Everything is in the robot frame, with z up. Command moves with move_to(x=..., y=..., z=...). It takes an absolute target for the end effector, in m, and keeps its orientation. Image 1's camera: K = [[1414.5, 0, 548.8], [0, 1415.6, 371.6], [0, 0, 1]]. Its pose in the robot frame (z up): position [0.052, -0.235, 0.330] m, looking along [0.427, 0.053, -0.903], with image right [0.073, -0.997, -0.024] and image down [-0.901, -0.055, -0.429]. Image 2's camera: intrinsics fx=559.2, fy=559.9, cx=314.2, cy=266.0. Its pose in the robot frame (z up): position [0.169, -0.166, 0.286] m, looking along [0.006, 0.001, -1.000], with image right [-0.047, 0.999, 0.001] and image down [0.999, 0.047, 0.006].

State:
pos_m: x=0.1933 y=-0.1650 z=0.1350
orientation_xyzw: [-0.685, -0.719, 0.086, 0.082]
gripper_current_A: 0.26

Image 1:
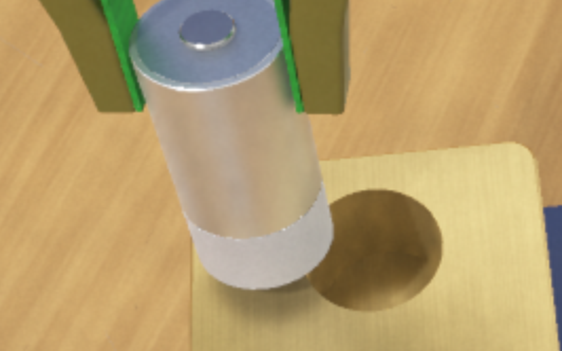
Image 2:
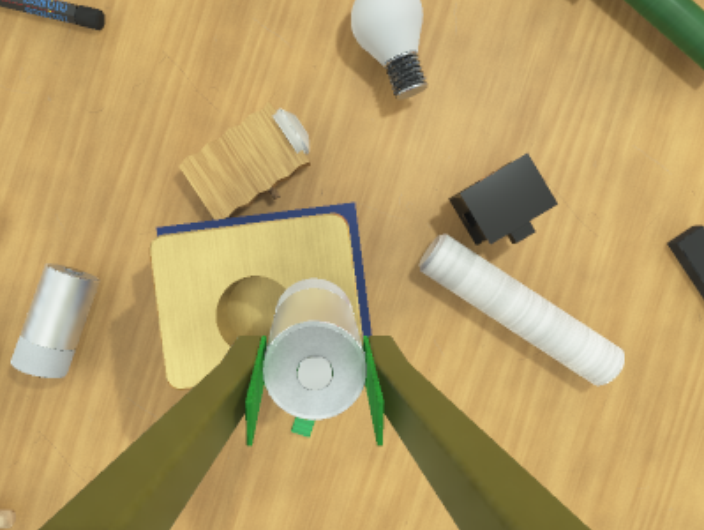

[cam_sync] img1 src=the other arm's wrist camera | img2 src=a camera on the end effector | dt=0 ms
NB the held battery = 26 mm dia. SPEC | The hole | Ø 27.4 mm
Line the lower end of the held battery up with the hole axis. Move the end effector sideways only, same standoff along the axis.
move_to(x=0.1945, y=-0.1849, z=0.1350)

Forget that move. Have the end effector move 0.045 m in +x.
move_to(x=0.2383, y=-0.1650, z=0.1350)
